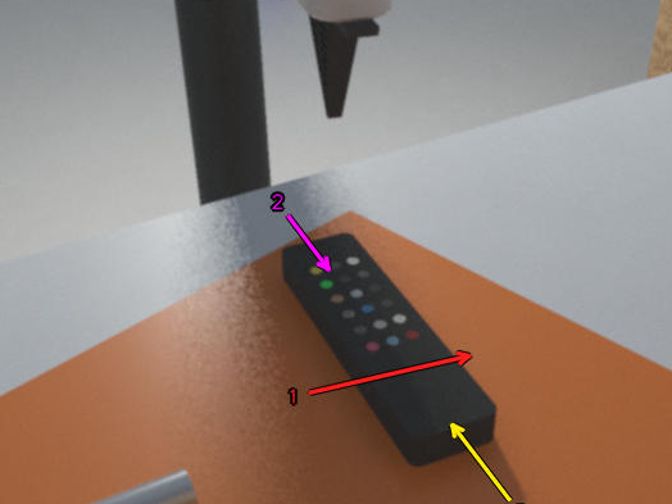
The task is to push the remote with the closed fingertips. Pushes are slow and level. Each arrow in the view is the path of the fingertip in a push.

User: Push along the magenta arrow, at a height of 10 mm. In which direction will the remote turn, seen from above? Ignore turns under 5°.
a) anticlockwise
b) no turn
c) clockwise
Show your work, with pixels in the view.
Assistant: The push goes from (288, 216) to (328, 269).
In the view, it goes mostly down.
The center of mass is at (376, 334).
The push's line passes through the center of mass.
Pushing down, through the center of mass, slides it with almost no turn.
Answer: b
